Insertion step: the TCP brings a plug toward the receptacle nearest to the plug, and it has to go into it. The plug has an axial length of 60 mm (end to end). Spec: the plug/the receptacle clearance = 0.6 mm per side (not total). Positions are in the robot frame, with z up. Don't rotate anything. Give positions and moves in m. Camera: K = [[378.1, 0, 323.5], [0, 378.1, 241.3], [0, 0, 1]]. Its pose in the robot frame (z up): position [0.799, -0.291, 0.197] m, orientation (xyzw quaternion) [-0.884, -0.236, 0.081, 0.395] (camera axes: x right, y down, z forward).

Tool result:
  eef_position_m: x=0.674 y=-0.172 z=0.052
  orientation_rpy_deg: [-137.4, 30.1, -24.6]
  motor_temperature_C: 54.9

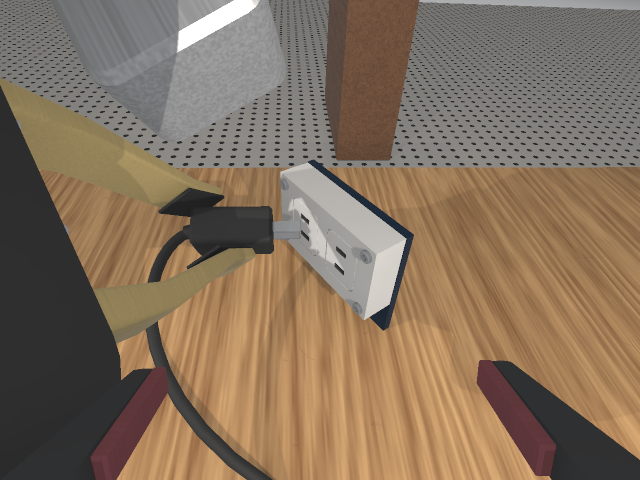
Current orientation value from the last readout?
[-137.4, 30.1, -24.6]
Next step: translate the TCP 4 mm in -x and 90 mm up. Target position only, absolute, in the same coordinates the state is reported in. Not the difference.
x=0.670 y=-0.172 z=0.142
